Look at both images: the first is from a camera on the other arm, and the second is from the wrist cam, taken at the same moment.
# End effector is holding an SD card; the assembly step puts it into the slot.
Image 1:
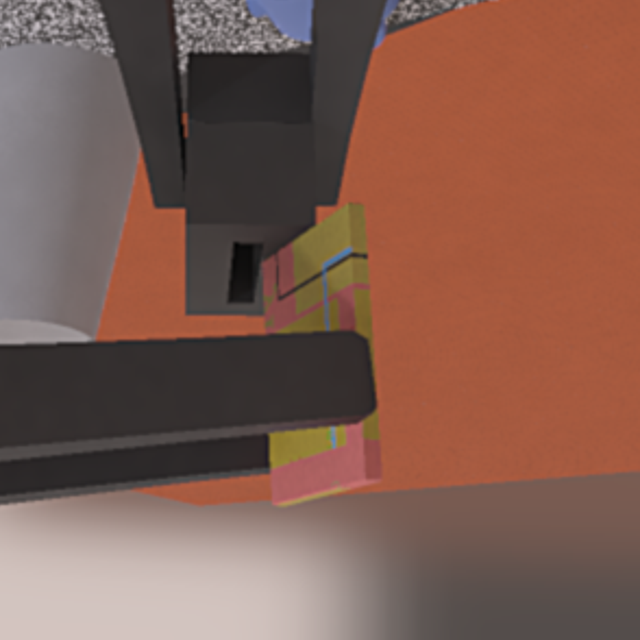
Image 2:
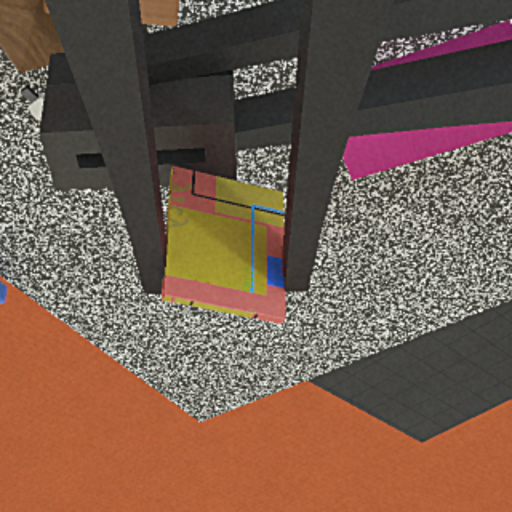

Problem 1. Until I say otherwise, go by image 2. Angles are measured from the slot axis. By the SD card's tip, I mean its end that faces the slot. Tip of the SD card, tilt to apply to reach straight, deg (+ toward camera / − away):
-2.1°

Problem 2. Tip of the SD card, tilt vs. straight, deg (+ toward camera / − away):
2.1°

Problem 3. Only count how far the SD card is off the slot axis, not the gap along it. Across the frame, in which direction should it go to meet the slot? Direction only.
left

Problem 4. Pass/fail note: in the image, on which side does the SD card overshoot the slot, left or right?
Right

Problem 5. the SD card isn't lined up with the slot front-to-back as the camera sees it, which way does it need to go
forward, toward the camera

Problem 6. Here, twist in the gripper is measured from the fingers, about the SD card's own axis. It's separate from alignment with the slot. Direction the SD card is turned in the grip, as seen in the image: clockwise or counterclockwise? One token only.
clockwise

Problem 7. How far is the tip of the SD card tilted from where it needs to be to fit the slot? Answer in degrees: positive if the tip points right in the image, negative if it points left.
+1.9°

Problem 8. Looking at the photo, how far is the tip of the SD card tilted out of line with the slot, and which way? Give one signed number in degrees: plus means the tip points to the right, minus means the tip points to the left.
1.9°

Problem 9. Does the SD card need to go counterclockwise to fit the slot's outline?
Yes

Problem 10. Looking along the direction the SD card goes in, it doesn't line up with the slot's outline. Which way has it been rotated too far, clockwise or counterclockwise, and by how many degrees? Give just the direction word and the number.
clockwise 21.0

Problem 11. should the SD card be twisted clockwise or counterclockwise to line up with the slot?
counterclockwise
